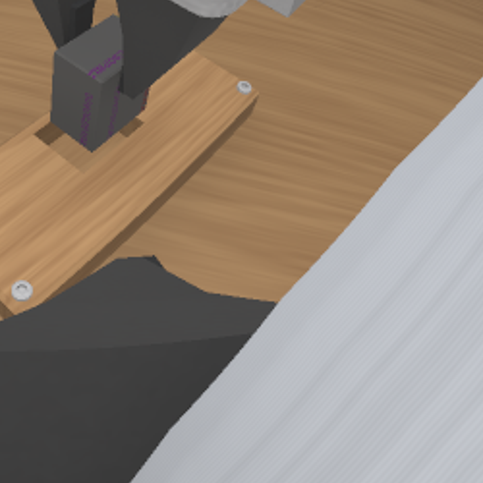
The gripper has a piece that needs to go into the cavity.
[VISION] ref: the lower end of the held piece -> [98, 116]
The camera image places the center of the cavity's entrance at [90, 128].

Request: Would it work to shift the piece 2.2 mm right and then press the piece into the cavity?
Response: Not yet. That move goes the wrong way. Shift the piece 2.2 mm left. Then slide it straight in.
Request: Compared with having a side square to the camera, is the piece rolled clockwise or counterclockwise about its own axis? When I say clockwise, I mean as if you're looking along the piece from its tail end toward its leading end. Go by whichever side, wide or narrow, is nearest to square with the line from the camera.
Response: Clockwise
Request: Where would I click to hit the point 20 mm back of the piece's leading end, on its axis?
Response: [104, 72]
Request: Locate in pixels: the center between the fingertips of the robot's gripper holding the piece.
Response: [103, 68]
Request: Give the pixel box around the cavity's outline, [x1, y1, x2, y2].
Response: [33, 88, 144, 173]
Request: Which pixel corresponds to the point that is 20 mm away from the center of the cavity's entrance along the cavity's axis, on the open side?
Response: [95, 86]
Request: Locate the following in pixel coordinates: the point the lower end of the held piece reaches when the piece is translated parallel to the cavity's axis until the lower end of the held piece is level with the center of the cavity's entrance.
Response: [96, 130]
